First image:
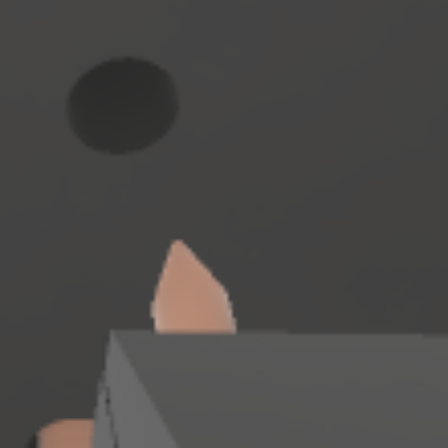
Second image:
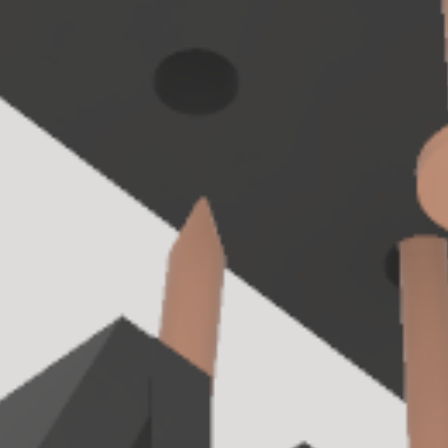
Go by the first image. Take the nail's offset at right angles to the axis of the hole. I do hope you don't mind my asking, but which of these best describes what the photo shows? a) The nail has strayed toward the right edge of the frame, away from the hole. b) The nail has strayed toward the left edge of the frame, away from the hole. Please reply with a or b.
a

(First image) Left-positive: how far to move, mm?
0.8 mm
